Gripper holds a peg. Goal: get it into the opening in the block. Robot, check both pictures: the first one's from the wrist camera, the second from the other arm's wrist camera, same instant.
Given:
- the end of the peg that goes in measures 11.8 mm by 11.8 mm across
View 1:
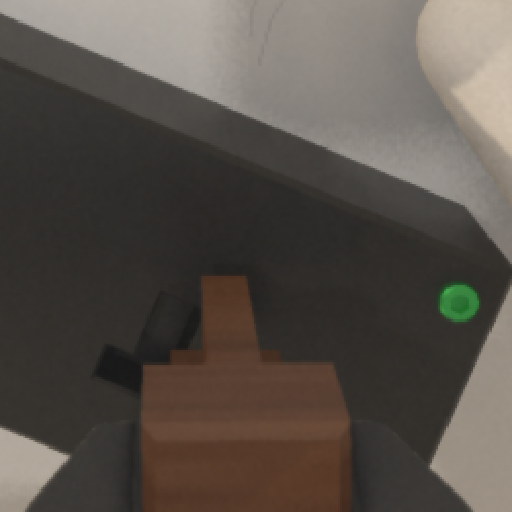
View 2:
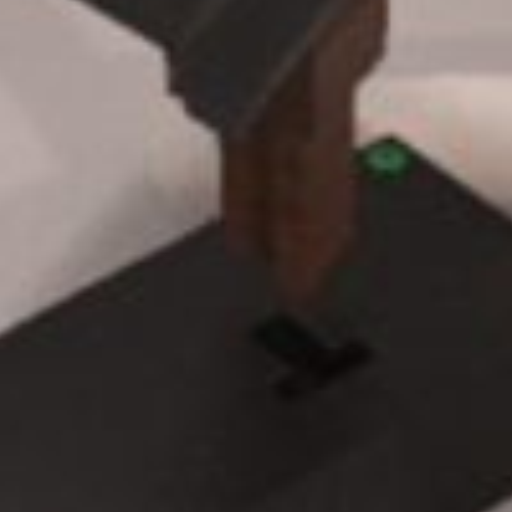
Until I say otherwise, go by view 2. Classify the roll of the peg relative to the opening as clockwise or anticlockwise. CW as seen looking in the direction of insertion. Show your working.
Across its tip, its midline runs from (239, 241) to (323, 268)
Matched to the opening, that would run from (251, 231) to (311, 278)
So it's rolled about 24° anticlockwise
So: anticlockwise

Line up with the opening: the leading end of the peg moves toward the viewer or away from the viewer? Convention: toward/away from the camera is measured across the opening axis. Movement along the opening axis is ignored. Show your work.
View 2: tip at (281, 254), opening at (299, 346)
View 1: tip at (223, 325), opening at (163, 350)
Let g be the gap along the axis, d the offset away from view 2's camera, and s the offset to the right in view 2
s ≈ -1.9 mm
In view 2 it looks 10.4 mm out along the axis: 0.73 g + 0.68 d = 10.4
In view 1 it looks 6.7 mm across the axis (right is positive): 0.87 d + 0.49 s = 6.7
Solving: g = 6.1 mm, d = 8.8 mm
So: toward

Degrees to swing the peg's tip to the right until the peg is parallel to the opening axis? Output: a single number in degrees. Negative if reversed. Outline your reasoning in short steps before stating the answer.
Tip at (281, 254)
20 mm back along its center line: (278, 111)
If it were straight, that would be at (278, 111)
The difference has a component of 0.0 px to the left
At about 9.74 px/mm, that's 0.0 / 9.74 = 0.0 mm
Its back end leans asin(0.0 / 20) = 0° that way
So: 0
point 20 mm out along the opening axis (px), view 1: (162, 447)
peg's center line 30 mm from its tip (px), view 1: (243, 490)
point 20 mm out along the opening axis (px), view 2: (298, 207)
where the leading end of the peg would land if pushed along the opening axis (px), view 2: (281, 295)
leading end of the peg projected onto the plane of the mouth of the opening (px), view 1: (221, 302)
